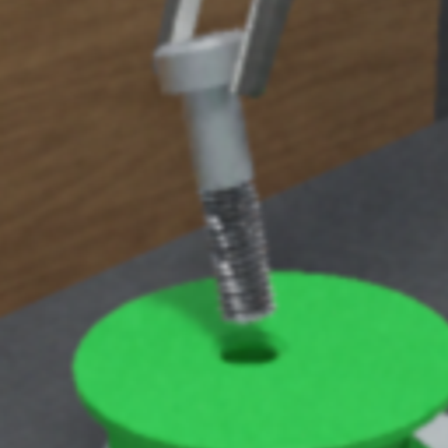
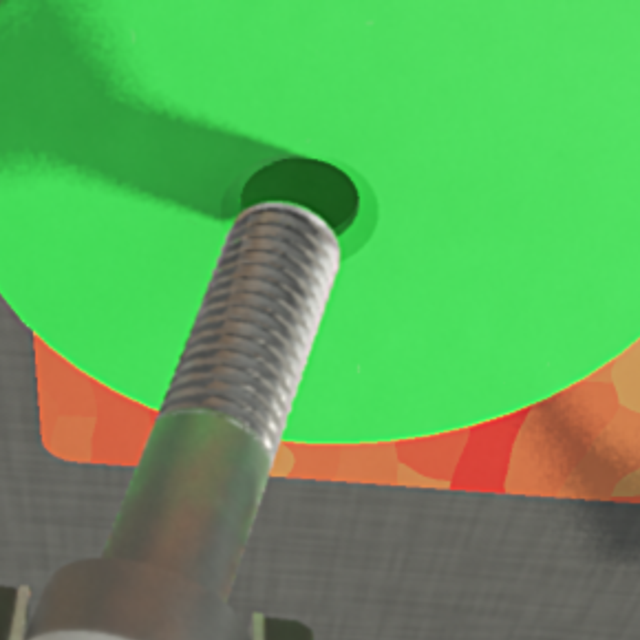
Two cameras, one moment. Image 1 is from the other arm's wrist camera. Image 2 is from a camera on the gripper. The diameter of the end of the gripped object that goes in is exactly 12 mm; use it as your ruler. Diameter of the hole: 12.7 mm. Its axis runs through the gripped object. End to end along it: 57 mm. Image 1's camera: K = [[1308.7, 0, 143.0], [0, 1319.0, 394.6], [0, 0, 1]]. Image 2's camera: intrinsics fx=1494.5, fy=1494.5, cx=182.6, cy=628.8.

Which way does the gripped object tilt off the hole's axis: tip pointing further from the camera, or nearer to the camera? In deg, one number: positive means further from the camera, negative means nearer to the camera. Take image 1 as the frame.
-10
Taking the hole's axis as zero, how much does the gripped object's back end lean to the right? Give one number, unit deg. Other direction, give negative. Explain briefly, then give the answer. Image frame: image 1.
Tip at [249, 315]
50 mm back along its center line: [205, 73]
If it were straight, that would be at [242, 77]
The difference has a component of 36.8 px to the left
At about 5.14 px/mm, that's 36.8 / 5.14 = 7.2 mm
Its back end leans asin(7.2 / 50) = 8° that way, so its tip points to the right
=> -8
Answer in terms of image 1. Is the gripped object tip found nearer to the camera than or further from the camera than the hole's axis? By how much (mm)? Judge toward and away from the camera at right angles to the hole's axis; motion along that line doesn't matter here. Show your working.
Image 1: tip at [249, 315], hole at [249, 347]
Image 2: tip at [285, 243], hole at [299, 214]
Let g be the gap along the axis, d the offset away from image 1's camera, and s the offset to the right in image 1
s ≈ 0.2 mm
In image 1 it looks 6.7 mm out along the axis: 0.89 g + 0.45 d = 6.7
In image 2 it looks 2.9 mm out along the axis: 0.7 g - 0.57 d - 0.44 s = 2.9
Solving: g = 6.3 mm, d = 2.5 mm
=> 2.5 mm further
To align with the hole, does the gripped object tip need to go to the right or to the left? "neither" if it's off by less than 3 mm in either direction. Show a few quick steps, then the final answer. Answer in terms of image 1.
Tip at [249, 315], hole at [249, 347]
Gap along the axis ≈ 6.3 mm
Pushed straight in, it lands at [249, 342]
Its miss has a component of 1.1 px to the right
Scale that way ≈ 4.75 px/mm
Offset = 1.1 / 4.75 = 0.2 mm
=> neither
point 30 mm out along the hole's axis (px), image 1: [244, 212]
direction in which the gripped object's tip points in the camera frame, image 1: [0.20, 0.93, 0.31]
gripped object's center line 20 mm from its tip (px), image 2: [234, 385]
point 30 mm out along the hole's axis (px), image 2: [290, 441]
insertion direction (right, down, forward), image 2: [0.07, -0.86, 0.50]
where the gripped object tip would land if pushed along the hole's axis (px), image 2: [287, 199]
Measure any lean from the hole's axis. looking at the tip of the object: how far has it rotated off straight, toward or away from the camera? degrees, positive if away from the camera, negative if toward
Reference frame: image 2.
+3°
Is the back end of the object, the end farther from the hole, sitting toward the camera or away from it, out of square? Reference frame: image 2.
Toward the camera
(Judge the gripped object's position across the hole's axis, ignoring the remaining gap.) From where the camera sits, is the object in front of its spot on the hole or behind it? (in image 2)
in front
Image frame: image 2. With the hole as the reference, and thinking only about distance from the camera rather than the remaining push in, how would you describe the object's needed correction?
Further from the camera
